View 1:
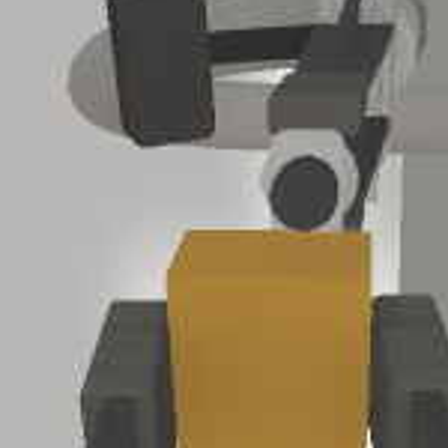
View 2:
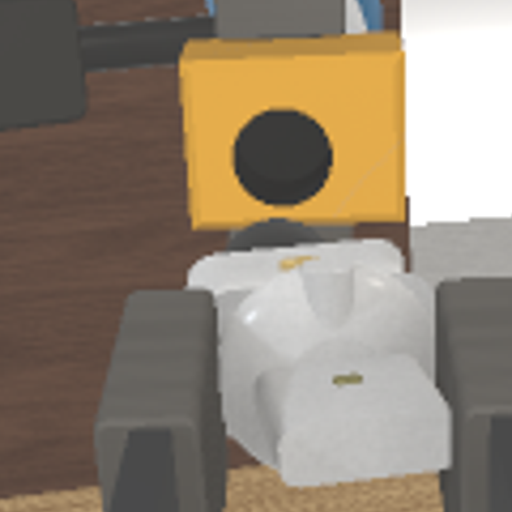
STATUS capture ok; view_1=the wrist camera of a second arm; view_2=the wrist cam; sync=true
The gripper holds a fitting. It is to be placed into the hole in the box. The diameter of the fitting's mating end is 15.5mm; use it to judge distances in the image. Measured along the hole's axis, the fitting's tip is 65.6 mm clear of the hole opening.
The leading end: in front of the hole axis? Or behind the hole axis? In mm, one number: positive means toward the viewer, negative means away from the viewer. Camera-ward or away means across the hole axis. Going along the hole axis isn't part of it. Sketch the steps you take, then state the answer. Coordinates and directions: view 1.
View 1: leading end at (303, 197), hole at (292, 321)
View 2: leading end at (275, 274), hole at (282, 158)
Let g be the gap along the axis, d the offset away from view 1's camera, and s the offset to the right in view 1
s ≈ -1.9 mm
In view 1 it looks 27.7 mm out along the axis: 0.43 g - 0.9 d - 0.01 s = 27.7
In view 2 it looks -0.1 mm across the axis (right is positive): 0.97 d + 0.26 s = -0.1
Solving: g = 65.2 mm, d = 0.4 mm
Answer: -0.4
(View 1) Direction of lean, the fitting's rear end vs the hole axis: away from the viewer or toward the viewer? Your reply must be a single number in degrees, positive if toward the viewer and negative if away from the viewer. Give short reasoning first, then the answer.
Leading end at (303, 197)
50 mm back along its center line: (311, 173)
If it were straight, that would be at (314, 137)
The difference has a component of 34.3 px away from the viewer
At about 3.68 px/mm, that's 34.3 / 3.68 = 9.3 mm
Its rear end leans asin(9.3 / 50) = 11° that way, so its leading end points toward the viewer
Answer: -11
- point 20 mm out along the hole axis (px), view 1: (300, 275)
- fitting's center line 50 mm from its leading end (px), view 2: (361, 432)
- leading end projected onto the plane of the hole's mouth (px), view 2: (282, 146)
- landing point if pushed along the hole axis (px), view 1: (281, 322)
